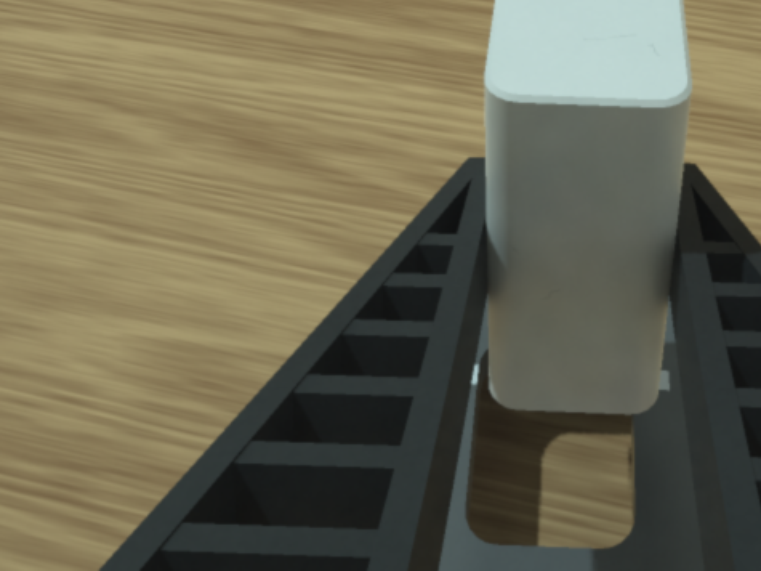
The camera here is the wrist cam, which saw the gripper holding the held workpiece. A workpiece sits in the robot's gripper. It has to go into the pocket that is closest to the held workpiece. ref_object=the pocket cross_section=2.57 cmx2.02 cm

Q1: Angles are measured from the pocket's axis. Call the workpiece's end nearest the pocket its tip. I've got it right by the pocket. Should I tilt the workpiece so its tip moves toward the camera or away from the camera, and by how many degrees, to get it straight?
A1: Tip away from the camera, 10°

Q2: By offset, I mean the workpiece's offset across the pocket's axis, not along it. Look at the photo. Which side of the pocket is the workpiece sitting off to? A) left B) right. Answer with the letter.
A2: B

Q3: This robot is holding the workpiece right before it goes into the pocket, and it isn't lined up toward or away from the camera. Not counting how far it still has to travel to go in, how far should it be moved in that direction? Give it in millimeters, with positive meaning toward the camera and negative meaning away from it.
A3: +5.8 mm
